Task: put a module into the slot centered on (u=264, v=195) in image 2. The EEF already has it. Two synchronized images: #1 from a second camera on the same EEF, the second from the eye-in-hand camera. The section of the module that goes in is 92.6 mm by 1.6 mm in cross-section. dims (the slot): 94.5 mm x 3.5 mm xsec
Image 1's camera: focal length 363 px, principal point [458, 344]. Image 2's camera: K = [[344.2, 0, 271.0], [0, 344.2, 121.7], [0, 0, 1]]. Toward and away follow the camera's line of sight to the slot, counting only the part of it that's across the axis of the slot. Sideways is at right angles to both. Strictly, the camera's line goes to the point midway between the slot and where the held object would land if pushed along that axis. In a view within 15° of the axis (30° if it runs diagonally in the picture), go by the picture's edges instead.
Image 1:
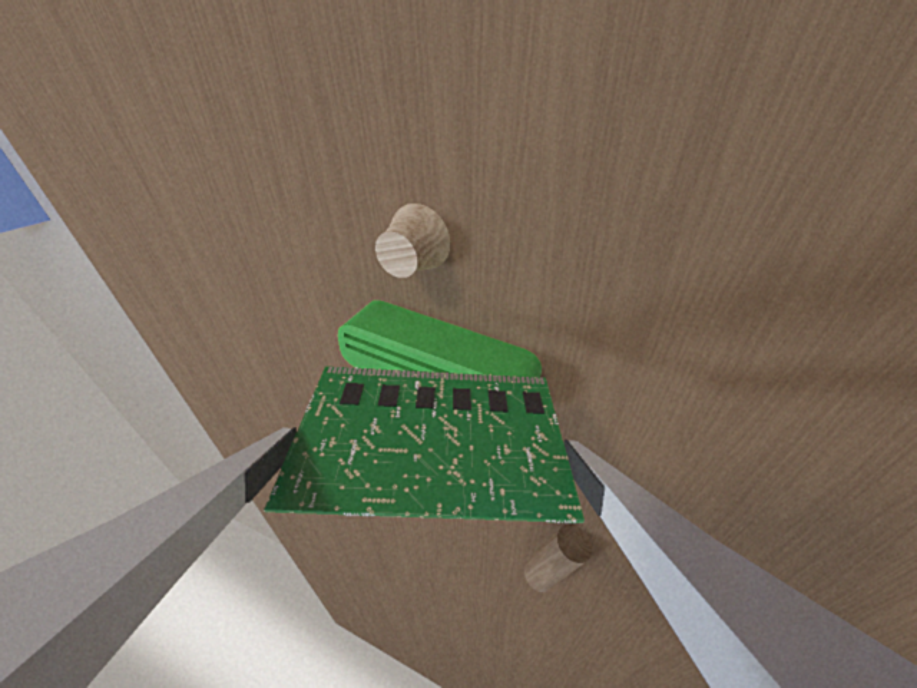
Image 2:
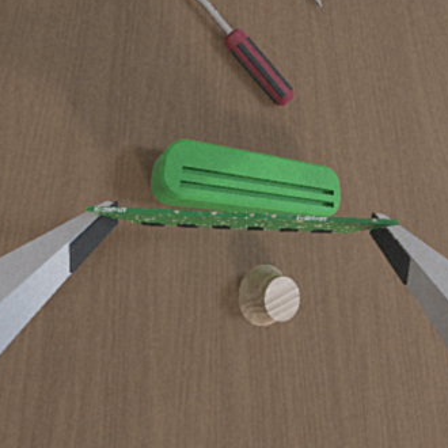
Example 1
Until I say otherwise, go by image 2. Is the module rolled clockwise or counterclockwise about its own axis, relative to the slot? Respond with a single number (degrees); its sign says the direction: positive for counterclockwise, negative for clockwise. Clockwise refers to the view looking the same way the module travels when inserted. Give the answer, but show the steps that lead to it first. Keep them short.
Across its leading end, its midline runs from [150, 223] to [340, 231]
Matched to the slot, that would run from [150, 221] to [340, 233]
So it's rolled about 1° counterclockwise
So: 1
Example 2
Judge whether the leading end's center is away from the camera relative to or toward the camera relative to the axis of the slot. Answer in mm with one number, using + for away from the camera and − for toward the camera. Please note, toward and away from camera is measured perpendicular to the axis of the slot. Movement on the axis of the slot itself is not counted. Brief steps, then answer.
Image 2: leading end at [246, 227], slot at [264, 195]
Image 1: leading end at [436, 373], slot at [420, 363]
Let g be the gap along the axis, d the offset away from image 2's camera, and s the offset downward in image 2
s ≈ 13.3 mm
In image 2 it looks -12.1 mm out along the axis: 0.46 g + 0.88 d - 0.07 s = -12.1
In image 1 it looks -1.1 mm out along the axis: 0.76 g + 0.45 d - 0.47 s = -1.1
Solving: g = 20.7 mm, d = -23.5 mm
So: -23.5
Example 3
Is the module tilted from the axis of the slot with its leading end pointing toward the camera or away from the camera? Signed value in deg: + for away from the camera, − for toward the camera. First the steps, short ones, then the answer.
Leading end at [246, 227]
50 mm back along its center line: [246, 218]
If it were straight, that would be at [305, 219]
The difference has a component of 51.9 px toward the camera
At about 2.64 px/mm, that's 51.9 / 2.64 = 19.7 mm
Its rear end leans asin(19.7 / 50) = 23° that way, so its leading end points away from the camera
So: 23
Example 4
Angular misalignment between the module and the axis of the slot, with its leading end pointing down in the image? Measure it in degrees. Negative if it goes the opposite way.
5
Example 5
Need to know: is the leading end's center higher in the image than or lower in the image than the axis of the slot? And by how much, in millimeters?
13.3 mm lower
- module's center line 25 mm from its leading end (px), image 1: [433, 419]
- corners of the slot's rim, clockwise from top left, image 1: [344, 332], [507, 393], [506, 398], [345, 337]
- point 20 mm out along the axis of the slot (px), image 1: [400, 389]
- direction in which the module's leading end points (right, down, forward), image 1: [0.00, -0.62, 0.78]
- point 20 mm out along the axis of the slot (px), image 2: [282, 189]
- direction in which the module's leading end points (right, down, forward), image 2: [-0.06, 0.34, 0.94]
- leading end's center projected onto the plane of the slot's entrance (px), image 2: [230, 229]
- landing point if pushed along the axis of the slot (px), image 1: [456, 345]
